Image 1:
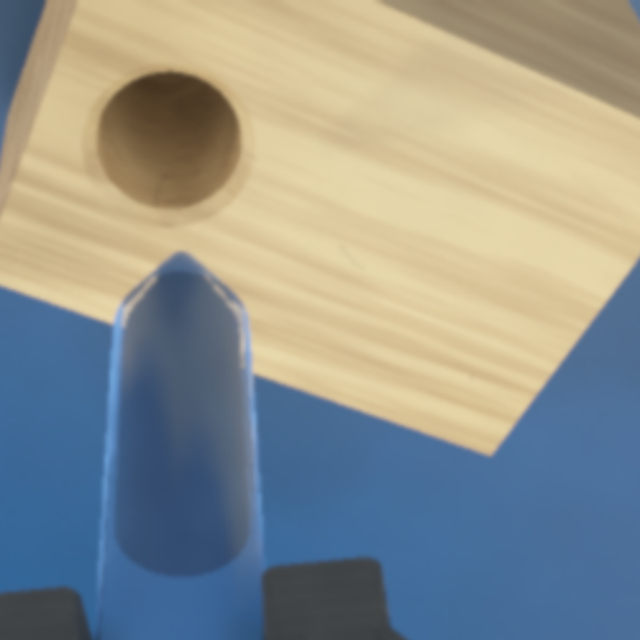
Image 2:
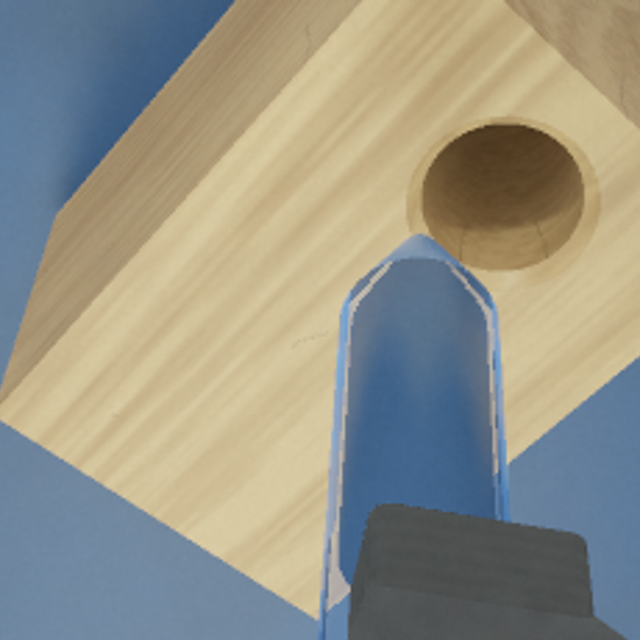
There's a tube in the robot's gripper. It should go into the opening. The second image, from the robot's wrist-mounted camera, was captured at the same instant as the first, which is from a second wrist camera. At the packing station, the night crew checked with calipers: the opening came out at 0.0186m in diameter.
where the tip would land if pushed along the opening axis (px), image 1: (181, 216)
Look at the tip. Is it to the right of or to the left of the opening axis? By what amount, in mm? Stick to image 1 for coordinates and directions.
right, 1 mm
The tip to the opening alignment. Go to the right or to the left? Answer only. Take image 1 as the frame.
left
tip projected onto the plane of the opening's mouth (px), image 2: (420, 193)
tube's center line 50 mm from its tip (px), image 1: (181, 536)
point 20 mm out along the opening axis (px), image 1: (169, 231)
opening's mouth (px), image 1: (169, 149)
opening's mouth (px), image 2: (503, 207)
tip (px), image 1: (181, 265)
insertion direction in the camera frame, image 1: [-0.01, -0.72, 0.70]
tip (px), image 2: (419, 250)
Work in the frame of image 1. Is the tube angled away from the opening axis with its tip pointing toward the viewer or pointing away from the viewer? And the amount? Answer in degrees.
away, 0.1°
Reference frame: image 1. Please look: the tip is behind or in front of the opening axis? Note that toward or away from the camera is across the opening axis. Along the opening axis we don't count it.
behind
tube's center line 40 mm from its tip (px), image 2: (418, 490)
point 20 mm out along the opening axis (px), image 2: (508, 307)
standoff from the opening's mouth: 12 mm
